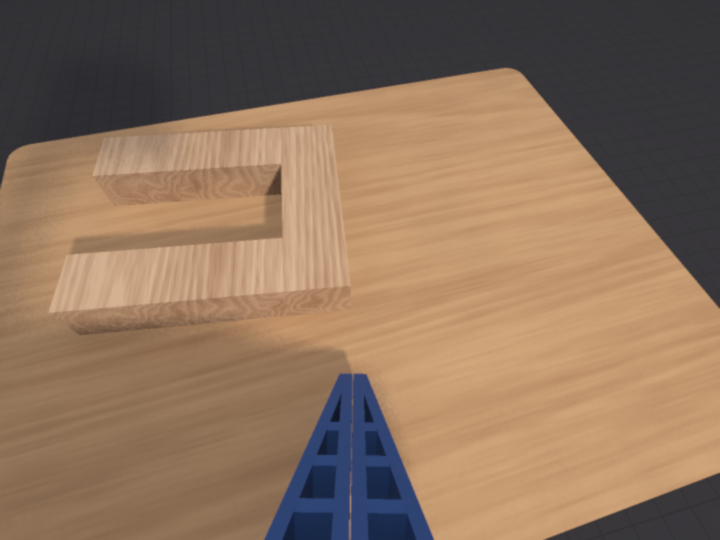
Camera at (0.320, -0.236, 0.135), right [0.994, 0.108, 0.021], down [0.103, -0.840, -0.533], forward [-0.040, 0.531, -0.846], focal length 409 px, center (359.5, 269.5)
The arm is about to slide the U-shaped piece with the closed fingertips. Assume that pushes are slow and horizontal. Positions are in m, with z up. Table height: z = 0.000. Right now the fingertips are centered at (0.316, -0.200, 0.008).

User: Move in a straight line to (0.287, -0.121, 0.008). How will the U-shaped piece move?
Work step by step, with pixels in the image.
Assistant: The push goes from (352, 387) to (305, 192).
In the image, it goes mostly up.
The center of mass is at (235, 217).
The push's line passes right of the center of mass.
Pushing up, right of the center of mass, turns it counterclockwise.
Answer: It slides, and turns counterclockwise by about 35° (seen from above).
